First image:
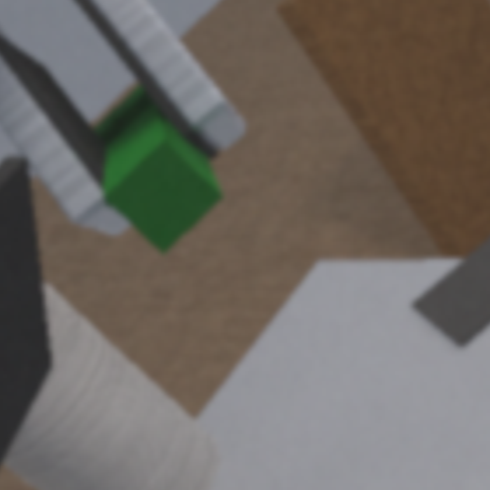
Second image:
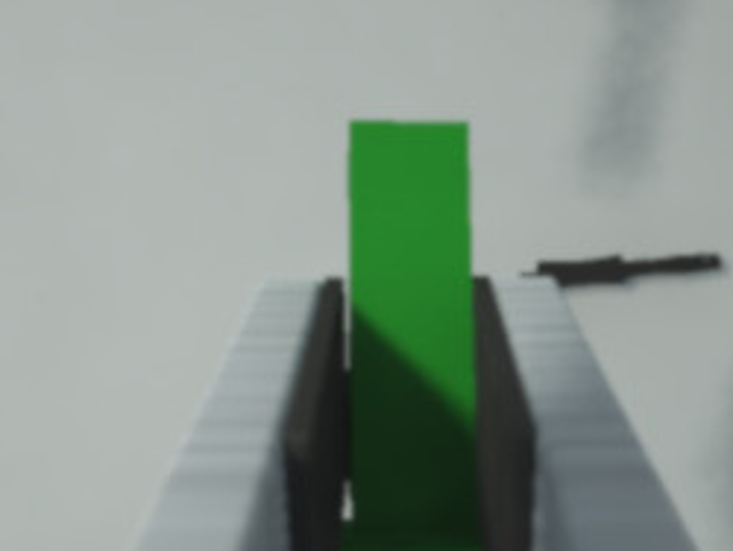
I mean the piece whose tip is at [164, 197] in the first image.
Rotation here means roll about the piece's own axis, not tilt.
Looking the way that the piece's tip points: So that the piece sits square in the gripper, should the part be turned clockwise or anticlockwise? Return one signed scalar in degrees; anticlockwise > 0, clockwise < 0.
4.8
